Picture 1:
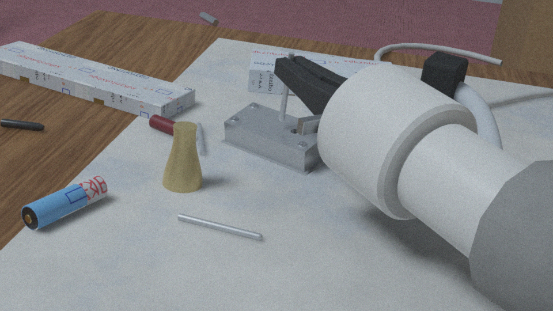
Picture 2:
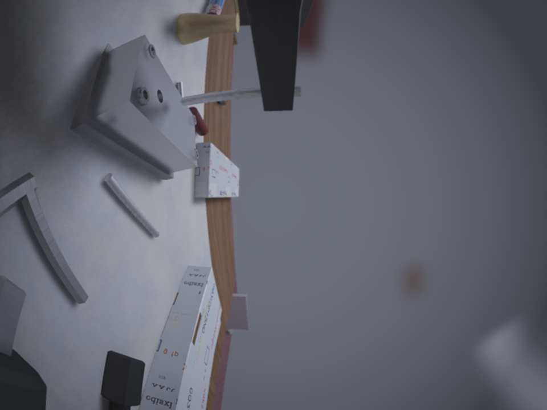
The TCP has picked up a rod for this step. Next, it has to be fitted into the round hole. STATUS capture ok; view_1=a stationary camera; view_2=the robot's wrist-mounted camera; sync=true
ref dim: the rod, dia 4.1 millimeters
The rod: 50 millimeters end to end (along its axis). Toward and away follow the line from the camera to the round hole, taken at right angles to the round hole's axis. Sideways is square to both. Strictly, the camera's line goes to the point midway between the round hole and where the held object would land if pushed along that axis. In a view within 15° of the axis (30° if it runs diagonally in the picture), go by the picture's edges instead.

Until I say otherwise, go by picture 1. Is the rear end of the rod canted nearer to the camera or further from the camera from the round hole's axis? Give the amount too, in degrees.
further, 5°
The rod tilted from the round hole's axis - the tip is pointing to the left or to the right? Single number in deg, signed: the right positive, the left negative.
-8
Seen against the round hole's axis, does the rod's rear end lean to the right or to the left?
right
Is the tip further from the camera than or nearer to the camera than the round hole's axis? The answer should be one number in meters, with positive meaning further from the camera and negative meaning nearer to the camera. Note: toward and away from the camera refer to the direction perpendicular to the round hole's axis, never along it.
0.004
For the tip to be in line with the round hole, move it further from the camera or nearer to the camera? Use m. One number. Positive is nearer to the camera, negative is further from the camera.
0.004
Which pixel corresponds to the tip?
x=281, y=121
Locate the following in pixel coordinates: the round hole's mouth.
x=294, y=131
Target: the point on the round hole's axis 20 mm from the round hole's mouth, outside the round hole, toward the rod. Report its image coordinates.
x=294, y=106
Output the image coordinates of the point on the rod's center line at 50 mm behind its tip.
x=291, y=53
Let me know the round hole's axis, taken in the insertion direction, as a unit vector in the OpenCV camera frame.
[0.02, 0.82, 0.57]
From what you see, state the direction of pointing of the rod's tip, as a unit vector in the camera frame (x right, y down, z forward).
[-0.13, 0.87, 0.48]
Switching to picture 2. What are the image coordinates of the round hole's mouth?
x=160, y=96
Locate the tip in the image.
x=180, y=102
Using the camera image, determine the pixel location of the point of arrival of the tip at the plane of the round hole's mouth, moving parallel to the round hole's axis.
x=169, y=105
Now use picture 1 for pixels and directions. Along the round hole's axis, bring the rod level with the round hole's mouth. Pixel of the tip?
x=281, y=128
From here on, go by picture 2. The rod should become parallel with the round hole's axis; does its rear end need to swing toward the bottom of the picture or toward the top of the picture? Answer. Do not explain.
up
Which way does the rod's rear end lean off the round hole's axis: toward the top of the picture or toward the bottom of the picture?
down
